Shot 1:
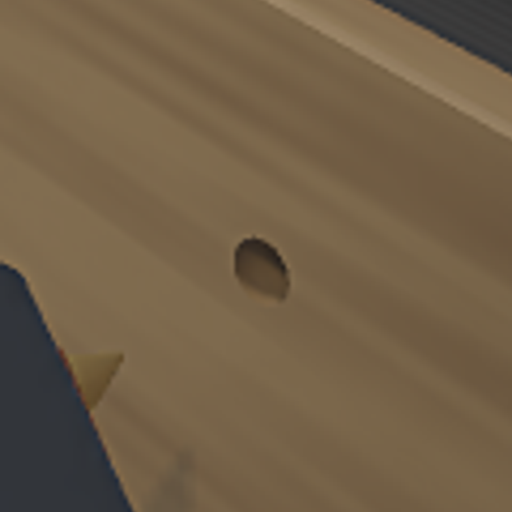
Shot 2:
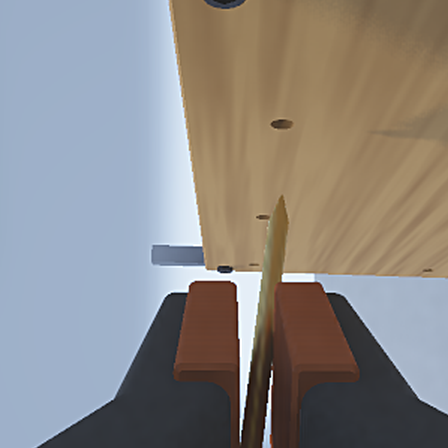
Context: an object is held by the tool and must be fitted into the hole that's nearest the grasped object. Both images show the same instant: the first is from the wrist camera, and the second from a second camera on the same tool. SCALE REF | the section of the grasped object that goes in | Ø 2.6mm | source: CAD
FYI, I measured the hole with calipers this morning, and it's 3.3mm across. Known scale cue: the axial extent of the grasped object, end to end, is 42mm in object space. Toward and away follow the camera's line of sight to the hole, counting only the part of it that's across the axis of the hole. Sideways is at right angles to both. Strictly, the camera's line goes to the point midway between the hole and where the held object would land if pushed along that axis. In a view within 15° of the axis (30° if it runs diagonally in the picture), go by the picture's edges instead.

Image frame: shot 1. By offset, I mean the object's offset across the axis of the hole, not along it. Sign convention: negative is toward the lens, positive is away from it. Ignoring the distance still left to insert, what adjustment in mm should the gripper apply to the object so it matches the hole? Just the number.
1.3
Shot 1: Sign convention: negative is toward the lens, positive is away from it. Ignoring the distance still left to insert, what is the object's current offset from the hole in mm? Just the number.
-1.3
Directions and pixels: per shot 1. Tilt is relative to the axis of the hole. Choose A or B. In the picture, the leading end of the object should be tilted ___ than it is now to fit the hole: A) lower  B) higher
A
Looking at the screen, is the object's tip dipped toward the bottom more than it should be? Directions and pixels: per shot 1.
No
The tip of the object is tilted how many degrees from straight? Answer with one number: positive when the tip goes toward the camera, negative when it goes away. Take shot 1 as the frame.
-14°
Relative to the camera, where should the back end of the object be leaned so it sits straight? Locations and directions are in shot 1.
Away from the camera
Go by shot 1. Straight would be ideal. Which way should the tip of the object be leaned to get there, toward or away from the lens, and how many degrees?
Toward the lens, 14°
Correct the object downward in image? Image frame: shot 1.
No
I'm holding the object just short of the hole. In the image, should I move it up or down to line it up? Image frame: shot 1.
up
